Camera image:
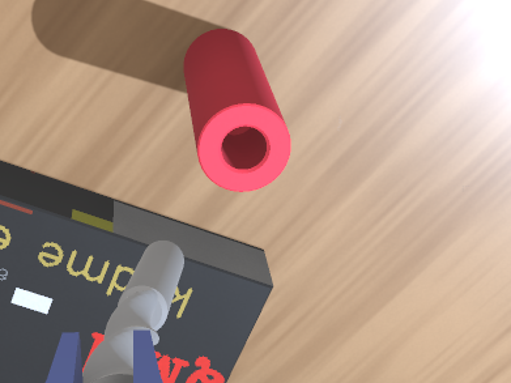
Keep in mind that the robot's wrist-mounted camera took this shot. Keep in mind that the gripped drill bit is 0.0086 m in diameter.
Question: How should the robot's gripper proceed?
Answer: Tilt the gripped drill bit's rear end 5° right and 15° farther from the camera, pivoting on its leading end. Shift the gripped drill bit 19.9 mm right and 16.3 mm closer to the camera. Then slide it straight in.
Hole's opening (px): (244, 149)
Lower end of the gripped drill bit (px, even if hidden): (163, 259)
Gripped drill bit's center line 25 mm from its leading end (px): (150, 290)
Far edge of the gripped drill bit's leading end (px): (166, 275)
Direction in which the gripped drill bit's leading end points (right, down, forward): [0.14, -0.23, 0.96]
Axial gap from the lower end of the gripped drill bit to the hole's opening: 11.7 mm
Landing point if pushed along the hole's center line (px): (162, 235)
